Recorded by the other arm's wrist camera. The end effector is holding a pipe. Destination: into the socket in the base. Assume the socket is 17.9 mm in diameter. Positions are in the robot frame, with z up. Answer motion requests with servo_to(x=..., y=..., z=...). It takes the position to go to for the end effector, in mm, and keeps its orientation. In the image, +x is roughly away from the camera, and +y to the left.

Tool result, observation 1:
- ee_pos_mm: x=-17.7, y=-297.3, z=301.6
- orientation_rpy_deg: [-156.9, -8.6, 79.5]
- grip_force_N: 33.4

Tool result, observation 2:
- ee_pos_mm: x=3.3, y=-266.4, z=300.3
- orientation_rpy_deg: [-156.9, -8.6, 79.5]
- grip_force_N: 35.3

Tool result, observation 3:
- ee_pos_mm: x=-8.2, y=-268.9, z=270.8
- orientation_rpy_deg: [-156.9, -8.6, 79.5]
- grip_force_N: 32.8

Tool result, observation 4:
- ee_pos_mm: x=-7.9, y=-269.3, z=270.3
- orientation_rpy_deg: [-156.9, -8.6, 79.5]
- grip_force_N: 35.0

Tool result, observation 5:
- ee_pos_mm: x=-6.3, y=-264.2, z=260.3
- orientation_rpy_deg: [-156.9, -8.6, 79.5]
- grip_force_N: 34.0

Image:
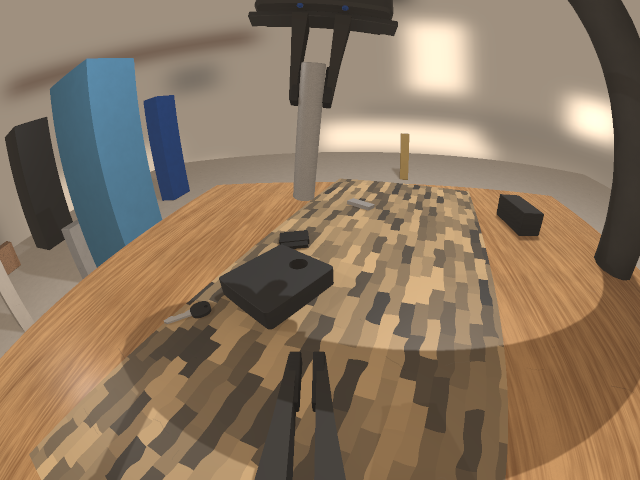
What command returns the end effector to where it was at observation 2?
servo_to(x=3.3, y=-266.4, z=300.3)

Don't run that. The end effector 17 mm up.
servo_to(x=-6.3, y=-264.2, z=277.3)
